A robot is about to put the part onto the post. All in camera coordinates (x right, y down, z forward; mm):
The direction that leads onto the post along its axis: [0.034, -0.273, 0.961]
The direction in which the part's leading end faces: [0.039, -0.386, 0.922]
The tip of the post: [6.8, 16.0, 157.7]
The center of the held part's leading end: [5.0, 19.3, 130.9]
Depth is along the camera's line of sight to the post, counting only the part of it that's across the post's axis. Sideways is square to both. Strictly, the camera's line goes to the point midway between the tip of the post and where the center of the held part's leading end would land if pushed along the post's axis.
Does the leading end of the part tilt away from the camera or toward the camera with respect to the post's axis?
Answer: toward
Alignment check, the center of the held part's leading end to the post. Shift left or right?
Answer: right
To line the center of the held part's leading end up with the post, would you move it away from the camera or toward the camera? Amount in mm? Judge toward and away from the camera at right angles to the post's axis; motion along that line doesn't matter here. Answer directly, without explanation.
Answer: 4.2 mm away
